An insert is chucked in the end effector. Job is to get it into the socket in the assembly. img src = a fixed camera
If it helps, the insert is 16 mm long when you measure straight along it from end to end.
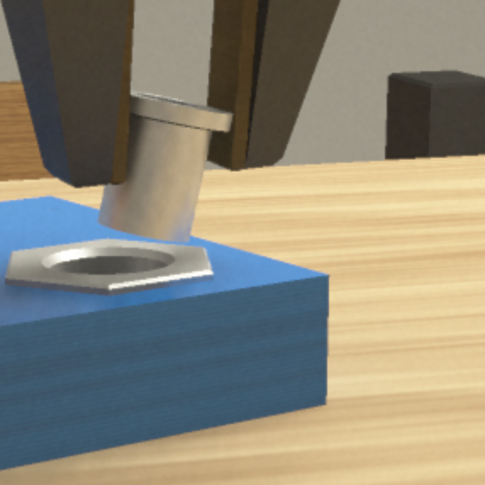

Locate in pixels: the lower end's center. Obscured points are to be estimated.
[143, 231]
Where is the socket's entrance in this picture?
[108, 260]
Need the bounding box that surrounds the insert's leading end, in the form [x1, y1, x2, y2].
[97, 220, 188, 242]
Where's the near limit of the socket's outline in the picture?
[108, 272]
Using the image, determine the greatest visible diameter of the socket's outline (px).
118
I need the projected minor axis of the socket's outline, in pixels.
24
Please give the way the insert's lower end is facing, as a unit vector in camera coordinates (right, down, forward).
[-0.20, 0.94, 0.28]
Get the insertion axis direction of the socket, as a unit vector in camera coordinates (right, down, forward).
[0.02, 0.94, 0.35]
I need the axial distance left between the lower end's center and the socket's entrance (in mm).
3.7
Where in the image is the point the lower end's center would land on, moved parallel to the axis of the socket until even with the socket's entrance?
[143, 260]
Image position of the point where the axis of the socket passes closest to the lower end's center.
[107, 231]
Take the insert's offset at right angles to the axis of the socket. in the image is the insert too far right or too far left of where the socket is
too far right
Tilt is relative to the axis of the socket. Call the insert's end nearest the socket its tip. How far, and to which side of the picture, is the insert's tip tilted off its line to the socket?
12.6° to the left
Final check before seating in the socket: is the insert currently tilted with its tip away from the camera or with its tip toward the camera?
It is tilted with its tip 3.7° toward the camera.
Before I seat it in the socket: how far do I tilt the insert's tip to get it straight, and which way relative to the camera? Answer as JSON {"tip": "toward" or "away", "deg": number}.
{"tip": "away", "deg": 3.7}
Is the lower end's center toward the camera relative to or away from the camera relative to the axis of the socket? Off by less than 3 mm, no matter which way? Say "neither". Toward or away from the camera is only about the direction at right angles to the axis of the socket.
neither
